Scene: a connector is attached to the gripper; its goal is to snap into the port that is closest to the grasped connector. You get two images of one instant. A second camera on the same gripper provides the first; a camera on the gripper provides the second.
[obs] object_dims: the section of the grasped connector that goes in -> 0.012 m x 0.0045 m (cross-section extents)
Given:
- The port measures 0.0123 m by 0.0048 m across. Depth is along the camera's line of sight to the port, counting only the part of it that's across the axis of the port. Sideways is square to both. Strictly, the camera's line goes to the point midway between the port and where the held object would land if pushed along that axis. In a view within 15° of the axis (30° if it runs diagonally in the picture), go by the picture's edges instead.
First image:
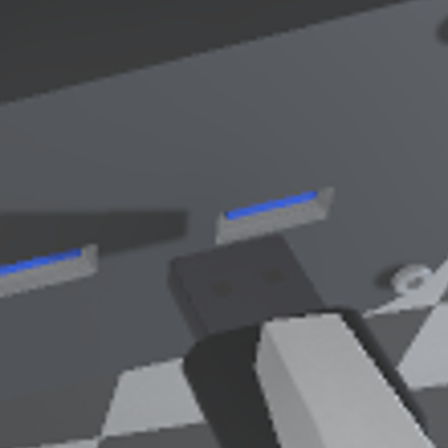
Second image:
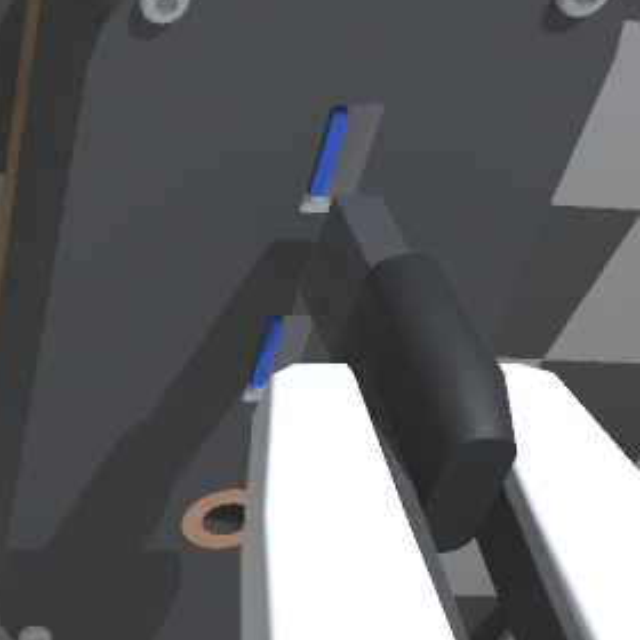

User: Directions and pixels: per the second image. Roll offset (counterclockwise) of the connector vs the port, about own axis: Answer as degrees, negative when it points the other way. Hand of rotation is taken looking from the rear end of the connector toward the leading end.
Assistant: -1
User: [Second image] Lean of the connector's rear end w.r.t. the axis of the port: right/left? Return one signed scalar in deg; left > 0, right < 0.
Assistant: 0
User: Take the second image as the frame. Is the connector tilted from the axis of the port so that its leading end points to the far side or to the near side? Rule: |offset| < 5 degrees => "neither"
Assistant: neither
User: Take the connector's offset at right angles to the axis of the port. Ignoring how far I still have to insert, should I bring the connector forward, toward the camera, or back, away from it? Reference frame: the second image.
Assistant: I should bring it forward.
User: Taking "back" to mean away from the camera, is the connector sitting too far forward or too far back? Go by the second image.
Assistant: too far back
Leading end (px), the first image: [223, 259]
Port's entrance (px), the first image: [274, 216]
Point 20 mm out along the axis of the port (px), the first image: [358, 352]
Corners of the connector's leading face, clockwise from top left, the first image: [168, 257], [281, 231], [276, 260], [165, 285]
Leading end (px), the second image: [338, 244]
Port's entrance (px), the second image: [341, 160]
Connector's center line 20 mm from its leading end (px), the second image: [410, 391]
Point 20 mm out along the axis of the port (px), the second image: [413, 300]
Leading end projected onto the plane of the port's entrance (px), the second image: [326, 219]
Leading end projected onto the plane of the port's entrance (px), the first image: [209, 234]
